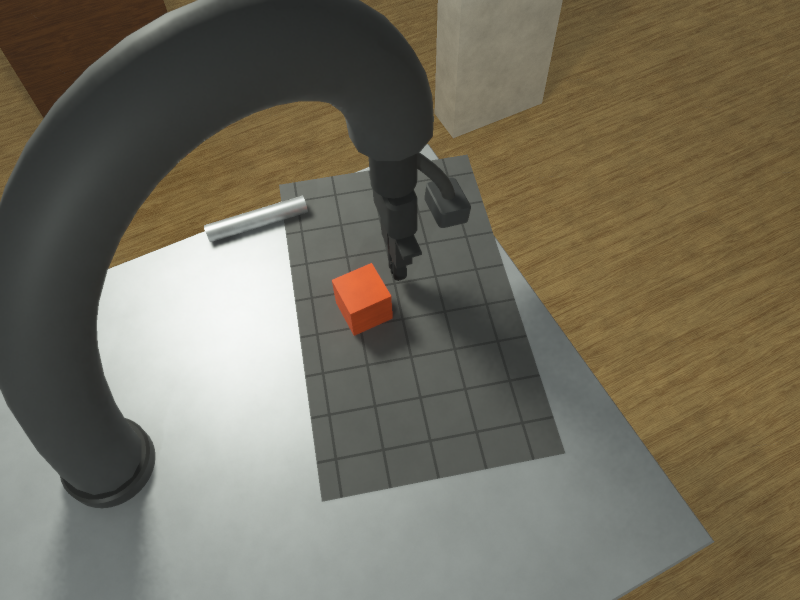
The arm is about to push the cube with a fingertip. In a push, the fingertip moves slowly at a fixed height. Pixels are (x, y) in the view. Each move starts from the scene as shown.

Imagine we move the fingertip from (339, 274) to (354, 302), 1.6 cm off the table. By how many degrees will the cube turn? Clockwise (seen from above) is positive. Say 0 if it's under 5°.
-21

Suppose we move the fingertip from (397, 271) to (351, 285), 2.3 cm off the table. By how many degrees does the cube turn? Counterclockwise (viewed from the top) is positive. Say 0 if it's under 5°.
40

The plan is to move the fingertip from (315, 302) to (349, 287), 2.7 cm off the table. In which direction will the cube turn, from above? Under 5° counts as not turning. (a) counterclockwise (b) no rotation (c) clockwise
c
